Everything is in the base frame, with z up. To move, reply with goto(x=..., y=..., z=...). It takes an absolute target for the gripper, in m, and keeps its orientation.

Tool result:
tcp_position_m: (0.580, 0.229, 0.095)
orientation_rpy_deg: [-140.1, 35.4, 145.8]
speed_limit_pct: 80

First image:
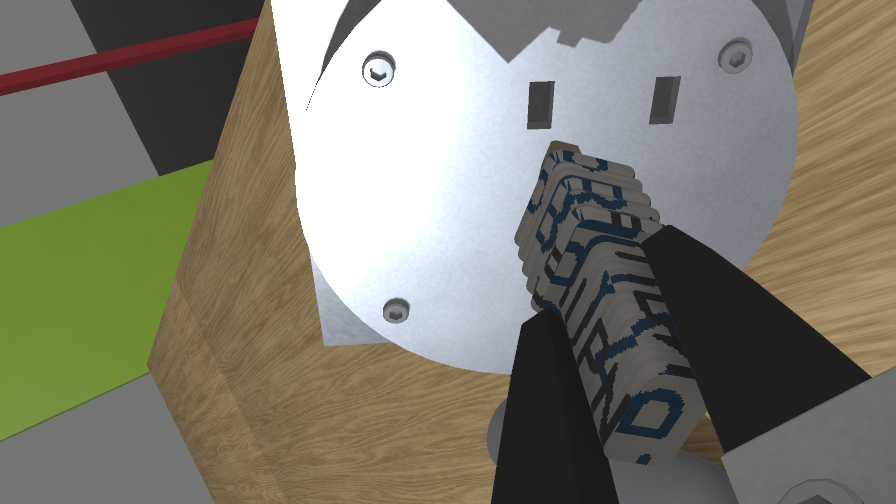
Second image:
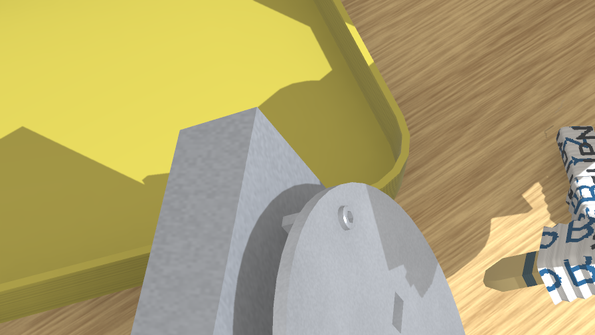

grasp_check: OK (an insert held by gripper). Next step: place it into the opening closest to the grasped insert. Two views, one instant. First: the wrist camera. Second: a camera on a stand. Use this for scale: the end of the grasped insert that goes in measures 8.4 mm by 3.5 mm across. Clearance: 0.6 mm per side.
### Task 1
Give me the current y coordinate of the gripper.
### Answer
0.229
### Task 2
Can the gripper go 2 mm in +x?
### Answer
goto(x=0.582, y=0.229, z=0.095)
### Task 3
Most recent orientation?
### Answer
[-140.1, 35.4, 145.8]
